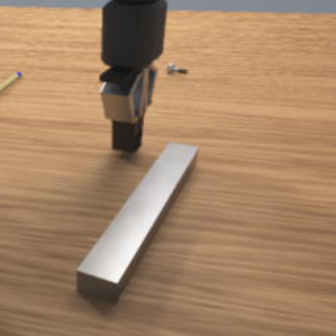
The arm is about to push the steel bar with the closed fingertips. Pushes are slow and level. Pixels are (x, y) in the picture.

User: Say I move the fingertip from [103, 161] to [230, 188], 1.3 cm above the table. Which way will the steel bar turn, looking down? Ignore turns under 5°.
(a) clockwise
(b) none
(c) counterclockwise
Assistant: a
